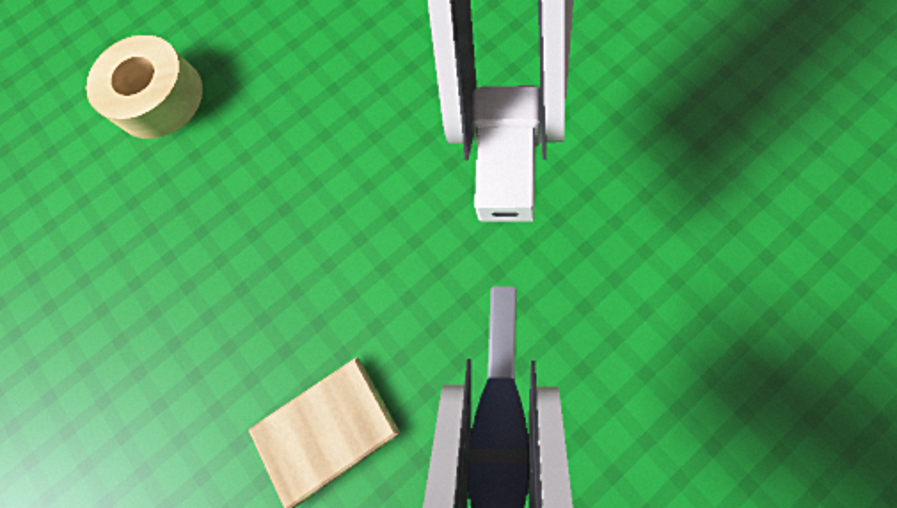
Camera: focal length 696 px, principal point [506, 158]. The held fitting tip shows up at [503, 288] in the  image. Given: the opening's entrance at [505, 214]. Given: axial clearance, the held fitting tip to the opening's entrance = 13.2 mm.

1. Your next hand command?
It's lined up and straight, so push it straight in.
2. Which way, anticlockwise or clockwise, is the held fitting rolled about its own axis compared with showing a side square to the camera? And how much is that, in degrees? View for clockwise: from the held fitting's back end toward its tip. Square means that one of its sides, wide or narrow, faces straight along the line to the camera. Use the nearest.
Can't tell exactly from this view: somewhere between 15° clockwise and 17° anticlockwise. A closer look or another angle would help.
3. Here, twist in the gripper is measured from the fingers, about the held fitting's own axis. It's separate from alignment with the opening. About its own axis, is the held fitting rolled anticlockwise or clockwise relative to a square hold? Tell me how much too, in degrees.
Hard to tell from this view: somewhere between 13° clockwise and 18° anticlockwise. I'd look again from closer, or from another side.
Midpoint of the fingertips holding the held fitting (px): [500, 409]
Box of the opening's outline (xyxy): [491, 212, 519, 216]
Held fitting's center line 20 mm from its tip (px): [500, 415]
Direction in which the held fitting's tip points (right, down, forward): [0.03, -0.89, 0.46]
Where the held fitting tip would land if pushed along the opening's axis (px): [505, 214]
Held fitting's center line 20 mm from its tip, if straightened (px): [500, 415]
